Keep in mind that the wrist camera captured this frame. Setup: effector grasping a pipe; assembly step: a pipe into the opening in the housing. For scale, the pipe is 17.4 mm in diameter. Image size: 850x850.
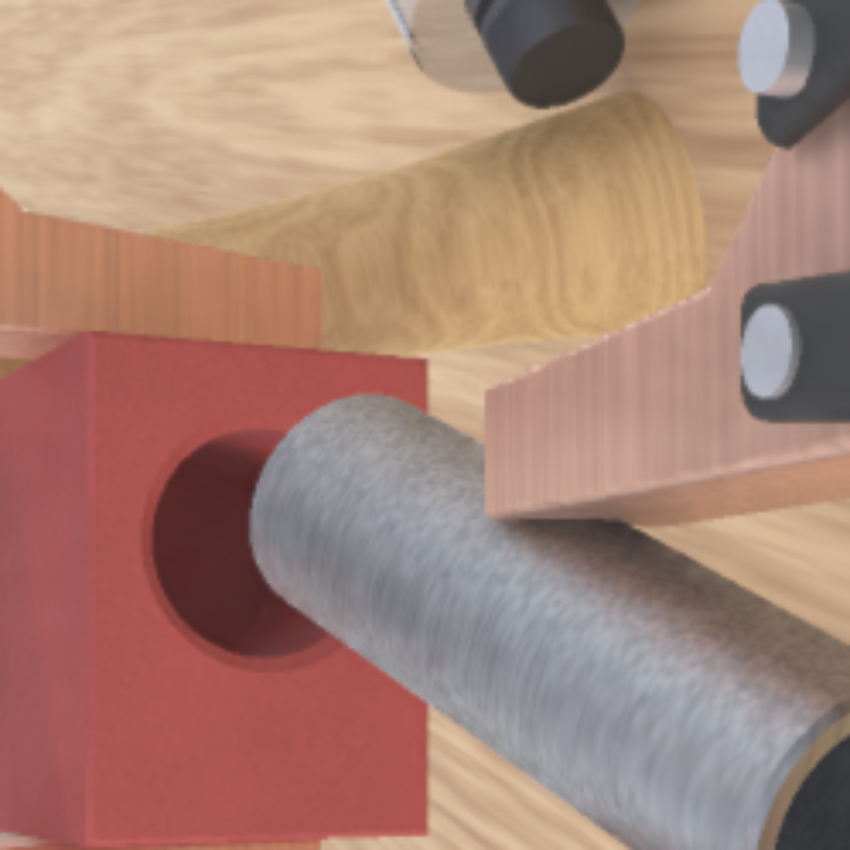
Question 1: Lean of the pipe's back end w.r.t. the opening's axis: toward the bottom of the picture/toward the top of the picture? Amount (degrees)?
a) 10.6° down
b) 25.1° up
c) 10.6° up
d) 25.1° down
d
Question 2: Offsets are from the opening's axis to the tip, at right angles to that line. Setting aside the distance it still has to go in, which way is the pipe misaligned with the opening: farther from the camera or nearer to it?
Nearer
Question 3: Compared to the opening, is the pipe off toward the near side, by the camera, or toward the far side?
Toward the near side, 3.6 mm.
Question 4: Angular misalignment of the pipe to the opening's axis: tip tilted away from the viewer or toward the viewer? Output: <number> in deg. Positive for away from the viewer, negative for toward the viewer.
-5.1
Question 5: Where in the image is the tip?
(354, 506)
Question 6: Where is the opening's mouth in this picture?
(269, 542)
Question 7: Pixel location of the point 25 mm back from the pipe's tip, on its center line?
(546, 627)
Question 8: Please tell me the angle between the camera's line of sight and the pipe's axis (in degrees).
37.0
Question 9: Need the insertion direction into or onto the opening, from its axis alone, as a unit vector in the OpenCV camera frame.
[-0.49, 0.04, 0.87]
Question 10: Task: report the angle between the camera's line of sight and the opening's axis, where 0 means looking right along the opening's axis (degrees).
20.8
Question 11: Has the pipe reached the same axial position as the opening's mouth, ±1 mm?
no
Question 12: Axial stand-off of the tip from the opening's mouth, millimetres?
28.5 mm
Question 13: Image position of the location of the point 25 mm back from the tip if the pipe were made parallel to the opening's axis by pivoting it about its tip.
(502, 473)
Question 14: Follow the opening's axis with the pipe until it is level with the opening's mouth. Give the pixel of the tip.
(226, 534)
